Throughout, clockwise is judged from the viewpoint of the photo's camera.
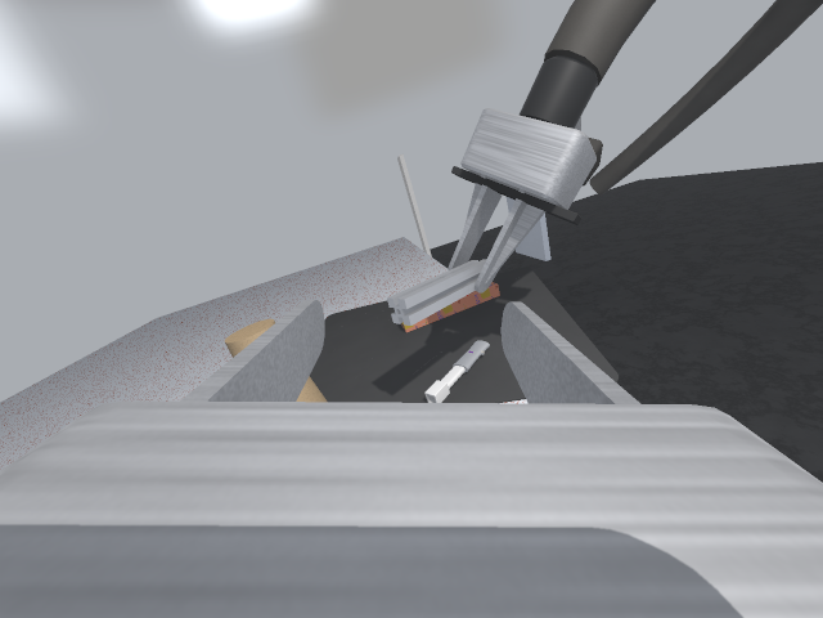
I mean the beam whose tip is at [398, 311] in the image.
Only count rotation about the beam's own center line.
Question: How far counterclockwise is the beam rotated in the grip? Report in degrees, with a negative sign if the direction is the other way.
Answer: 30

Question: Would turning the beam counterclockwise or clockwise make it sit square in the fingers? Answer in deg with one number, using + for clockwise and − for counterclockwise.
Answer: 30

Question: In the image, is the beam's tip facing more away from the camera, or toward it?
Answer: Toward
